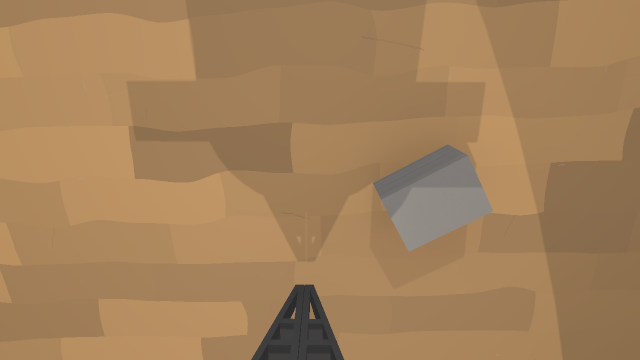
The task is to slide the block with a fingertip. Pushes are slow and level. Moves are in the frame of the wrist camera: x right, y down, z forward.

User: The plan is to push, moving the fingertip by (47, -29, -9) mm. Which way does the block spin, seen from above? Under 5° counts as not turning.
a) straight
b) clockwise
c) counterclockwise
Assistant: c

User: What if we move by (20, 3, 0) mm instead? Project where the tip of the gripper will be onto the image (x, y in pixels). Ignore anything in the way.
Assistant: (356, 296)

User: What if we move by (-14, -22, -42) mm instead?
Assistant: (247, 256)
